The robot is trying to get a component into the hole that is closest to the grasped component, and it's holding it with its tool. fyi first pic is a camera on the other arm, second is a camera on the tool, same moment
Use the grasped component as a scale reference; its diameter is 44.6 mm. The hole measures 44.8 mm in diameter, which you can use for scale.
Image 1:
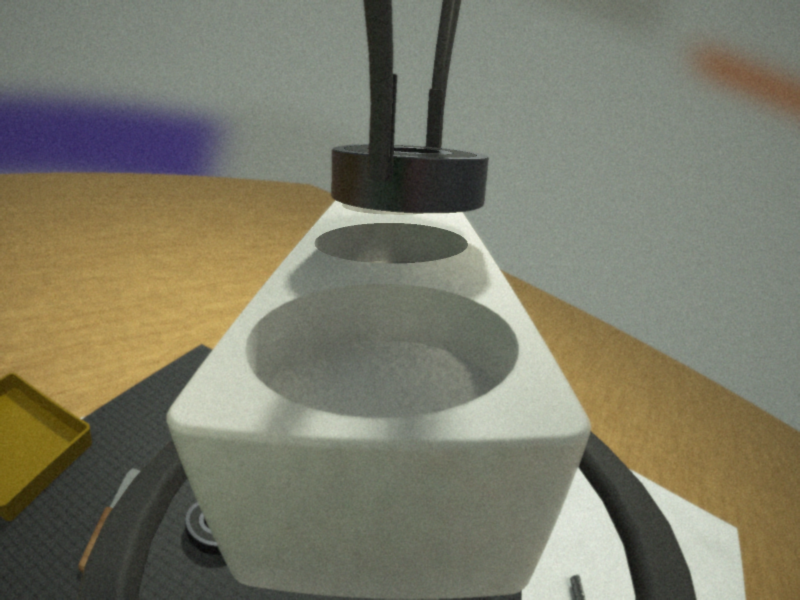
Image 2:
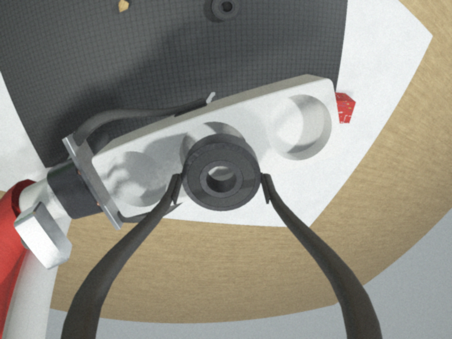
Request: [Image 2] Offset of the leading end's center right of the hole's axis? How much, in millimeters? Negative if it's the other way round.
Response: 4.7

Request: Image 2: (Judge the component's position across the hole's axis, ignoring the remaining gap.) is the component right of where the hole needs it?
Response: yes

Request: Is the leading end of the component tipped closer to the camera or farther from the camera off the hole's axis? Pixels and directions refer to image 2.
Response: Closer

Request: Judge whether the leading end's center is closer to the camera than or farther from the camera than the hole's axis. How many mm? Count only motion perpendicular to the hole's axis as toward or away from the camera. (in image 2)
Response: Farther, 3.3 mm

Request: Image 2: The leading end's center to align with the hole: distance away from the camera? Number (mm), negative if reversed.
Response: -3.3
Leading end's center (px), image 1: [407, 196]
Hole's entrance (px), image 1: [391, 239]
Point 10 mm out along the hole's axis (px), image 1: [391, 206]
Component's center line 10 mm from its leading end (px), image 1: [409, 162]
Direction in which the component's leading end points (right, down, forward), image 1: [-0.05, 0.91, 0.42]
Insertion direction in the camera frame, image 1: [-0.02, 0.92, 0.39]
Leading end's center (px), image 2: [221, 168]
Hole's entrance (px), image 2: [214, 155]
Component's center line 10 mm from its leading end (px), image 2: [221, 176]
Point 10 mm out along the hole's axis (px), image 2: [213, 161]
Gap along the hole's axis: 12.4 mm
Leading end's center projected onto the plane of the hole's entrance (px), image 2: [221, 160]
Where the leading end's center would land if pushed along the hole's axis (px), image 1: [407, 237]

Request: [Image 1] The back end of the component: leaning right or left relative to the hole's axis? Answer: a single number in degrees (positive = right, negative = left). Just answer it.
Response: 2

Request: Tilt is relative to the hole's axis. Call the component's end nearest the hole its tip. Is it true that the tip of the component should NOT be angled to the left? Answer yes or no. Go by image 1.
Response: yes
